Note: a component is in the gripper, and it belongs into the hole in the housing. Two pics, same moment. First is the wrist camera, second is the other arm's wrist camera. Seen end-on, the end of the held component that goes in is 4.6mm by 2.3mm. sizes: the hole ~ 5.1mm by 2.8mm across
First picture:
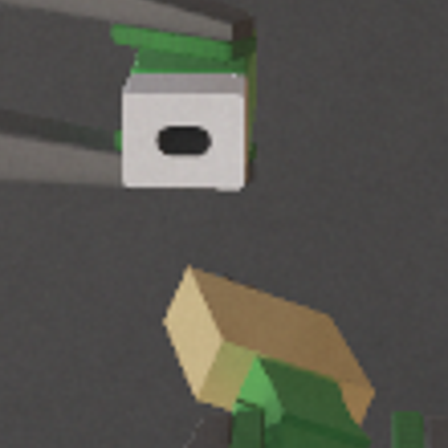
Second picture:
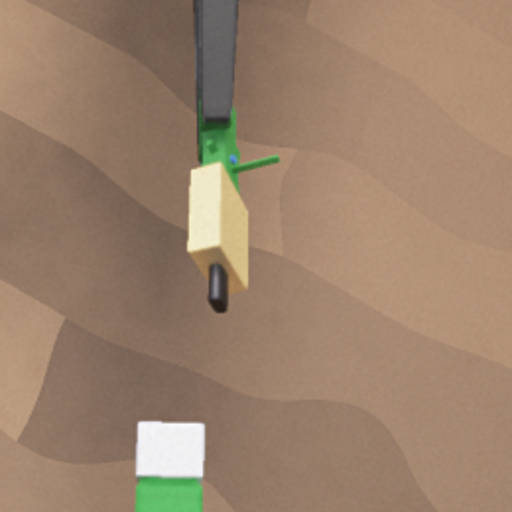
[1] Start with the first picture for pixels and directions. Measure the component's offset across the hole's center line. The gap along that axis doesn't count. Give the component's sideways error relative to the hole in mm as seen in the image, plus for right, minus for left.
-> +6.9 mm
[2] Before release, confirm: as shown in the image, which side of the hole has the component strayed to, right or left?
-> Right
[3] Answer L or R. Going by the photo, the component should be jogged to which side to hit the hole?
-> L
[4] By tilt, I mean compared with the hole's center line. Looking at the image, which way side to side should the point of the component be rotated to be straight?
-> Right
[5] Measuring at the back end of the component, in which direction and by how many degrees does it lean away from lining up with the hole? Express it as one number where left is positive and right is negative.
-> -13°
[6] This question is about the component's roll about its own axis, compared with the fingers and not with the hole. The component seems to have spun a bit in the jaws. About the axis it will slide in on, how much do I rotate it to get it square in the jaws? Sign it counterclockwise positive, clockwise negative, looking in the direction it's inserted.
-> 24°
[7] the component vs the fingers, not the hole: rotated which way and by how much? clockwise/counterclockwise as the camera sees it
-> clockwise, 24°
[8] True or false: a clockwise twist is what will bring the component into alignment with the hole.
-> False
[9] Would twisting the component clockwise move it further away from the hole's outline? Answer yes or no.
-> Yes
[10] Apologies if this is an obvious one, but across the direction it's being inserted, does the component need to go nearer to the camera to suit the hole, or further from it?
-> nearer
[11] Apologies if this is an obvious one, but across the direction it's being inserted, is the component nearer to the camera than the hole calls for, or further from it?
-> further
